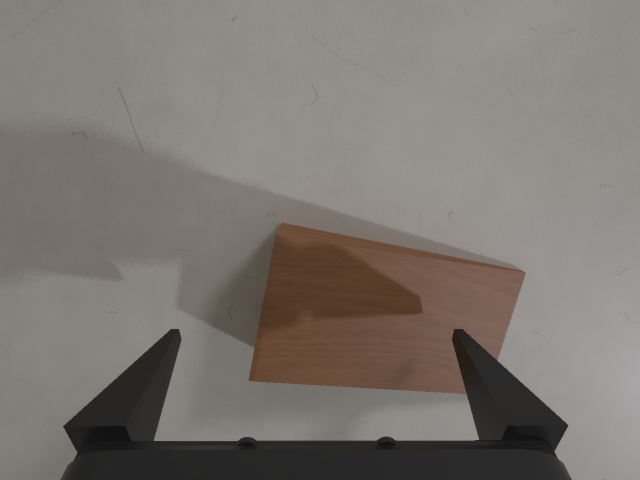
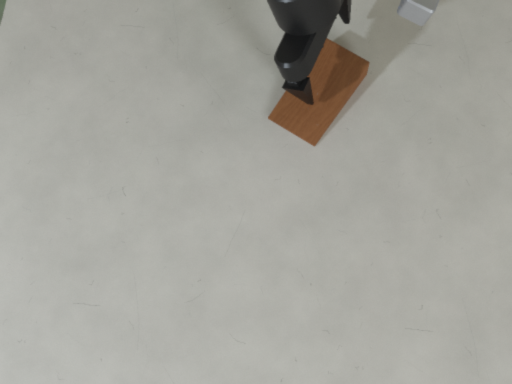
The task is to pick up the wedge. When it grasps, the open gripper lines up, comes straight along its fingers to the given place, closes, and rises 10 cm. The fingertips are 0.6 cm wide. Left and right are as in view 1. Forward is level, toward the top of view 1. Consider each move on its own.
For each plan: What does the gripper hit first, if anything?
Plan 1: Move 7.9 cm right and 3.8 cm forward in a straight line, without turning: The wedge
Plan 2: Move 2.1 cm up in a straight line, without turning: Nothing
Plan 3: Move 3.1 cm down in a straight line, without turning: The wedge
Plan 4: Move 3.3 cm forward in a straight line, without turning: Nothing
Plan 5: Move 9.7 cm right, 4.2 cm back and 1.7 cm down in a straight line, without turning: The wedge
